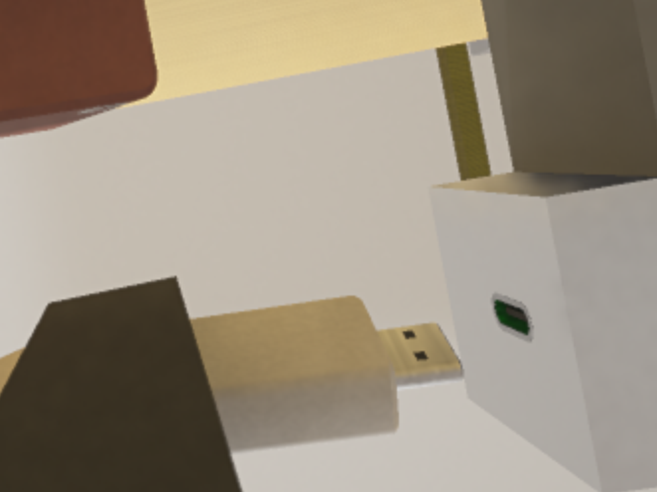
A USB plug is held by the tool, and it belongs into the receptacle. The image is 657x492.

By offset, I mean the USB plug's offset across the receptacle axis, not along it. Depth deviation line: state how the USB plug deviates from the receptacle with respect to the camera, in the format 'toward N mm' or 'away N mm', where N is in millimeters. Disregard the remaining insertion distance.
toward 3.0 mm
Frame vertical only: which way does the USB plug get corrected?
Toward the top
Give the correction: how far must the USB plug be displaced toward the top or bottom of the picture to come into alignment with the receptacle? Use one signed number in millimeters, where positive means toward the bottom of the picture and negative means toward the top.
-2.3 mm
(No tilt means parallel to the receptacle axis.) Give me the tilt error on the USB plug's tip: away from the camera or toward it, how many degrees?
Toward the camera, 2.1°
